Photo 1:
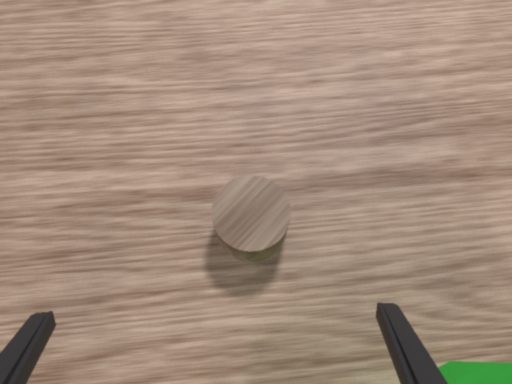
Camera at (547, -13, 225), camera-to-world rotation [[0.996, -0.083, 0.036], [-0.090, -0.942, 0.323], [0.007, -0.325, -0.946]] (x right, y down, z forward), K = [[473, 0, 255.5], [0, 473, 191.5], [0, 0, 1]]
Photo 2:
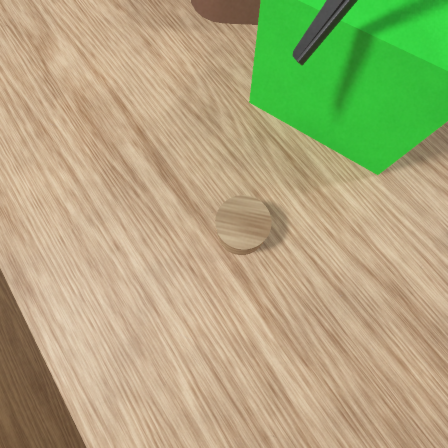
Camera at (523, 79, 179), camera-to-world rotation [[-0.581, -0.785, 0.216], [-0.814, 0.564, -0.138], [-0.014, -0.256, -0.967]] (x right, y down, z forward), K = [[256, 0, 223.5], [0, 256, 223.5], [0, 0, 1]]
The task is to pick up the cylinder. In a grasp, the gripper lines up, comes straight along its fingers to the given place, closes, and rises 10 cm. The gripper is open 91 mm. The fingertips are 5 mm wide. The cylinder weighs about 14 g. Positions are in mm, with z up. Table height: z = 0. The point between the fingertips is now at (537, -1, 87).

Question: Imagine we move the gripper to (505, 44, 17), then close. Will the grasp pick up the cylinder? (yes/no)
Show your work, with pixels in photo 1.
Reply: Open fingertips: (49, 233) and (251, 228)
Their height above the table: 17 mm
Way in: a finger hits the cylinder at (254, 249).
Answer: no
